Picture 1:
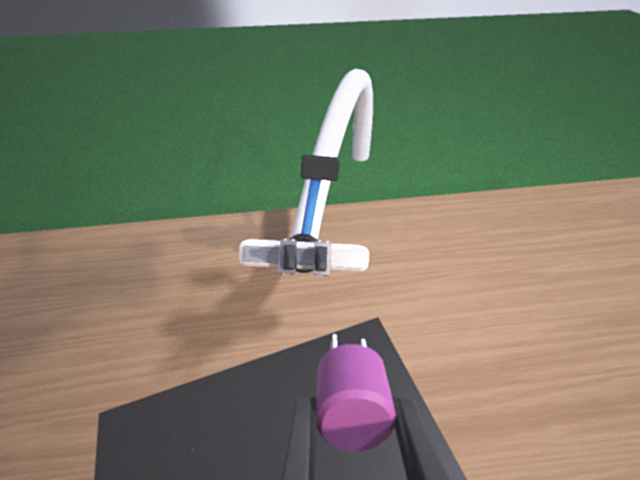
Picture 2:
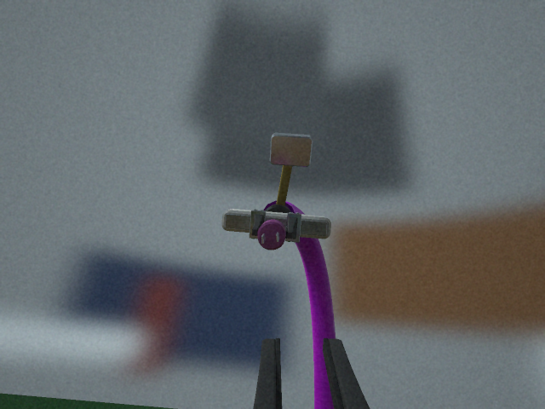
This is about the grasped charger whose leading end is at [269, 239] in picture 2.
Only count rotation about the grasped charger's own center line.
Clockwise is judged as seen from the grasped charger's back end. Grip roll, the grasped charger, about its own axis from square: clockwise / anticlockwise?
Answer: clockwise
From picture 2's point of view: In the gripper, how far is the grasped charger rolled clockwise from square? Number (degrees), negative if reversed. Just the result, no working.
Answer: -10
